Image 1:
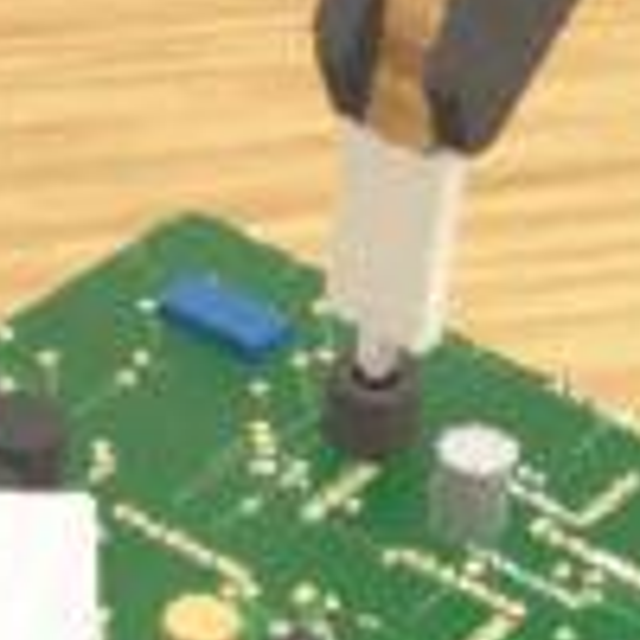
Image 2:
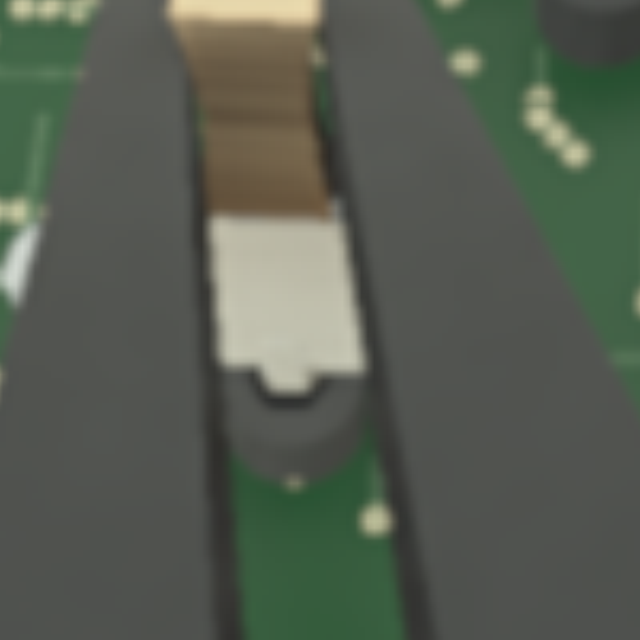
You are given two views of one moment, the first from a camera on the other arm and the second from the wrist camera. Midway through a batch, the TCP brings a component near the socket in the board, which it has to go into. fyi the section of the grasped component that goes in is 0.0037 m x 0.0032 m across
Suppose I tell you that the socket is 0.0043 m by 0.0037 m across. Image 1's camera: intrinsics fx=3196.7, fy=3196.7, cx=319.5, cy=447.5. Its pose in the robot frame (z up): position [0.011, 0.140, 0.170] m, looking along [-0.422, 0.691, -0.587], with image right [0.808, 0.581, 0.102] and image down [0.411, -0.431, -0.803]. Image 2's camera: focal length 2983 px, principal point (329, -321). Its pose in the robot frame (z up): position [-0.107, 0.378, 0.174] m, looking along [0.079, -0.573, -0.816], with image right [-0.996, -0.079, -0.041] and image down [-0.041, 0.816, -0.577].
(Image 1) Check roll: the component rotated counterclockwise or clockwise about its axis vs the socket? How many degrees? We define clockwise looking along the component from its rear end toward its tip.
0 degrees

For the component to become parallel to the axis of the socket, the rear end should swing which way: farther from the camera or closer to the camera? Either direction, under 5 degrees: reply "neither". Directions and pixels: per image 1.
neither
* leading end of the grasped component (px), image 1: (375, 371)
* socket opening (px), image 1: (376, 374)
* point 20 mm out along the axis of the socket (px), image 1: (405, 157)
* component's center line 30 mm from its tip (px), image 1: (418, 38)
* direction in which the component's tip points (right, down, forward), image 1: [-0.10, 0.80, 0.59]
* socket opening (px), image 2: (290, 373)
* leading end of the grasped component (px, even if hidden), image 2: (293, 375)
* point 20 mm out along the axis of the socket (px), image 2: (268, 206)
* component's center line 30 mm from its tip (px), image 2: (260, 103)
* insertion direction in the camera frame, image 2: [0.04, 0.58, 0.82]
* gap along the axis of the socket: 0.2 mm
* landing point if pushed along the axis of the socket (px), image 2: (293, 376)
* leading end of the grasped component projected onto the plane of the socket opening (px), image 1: (375, 373)
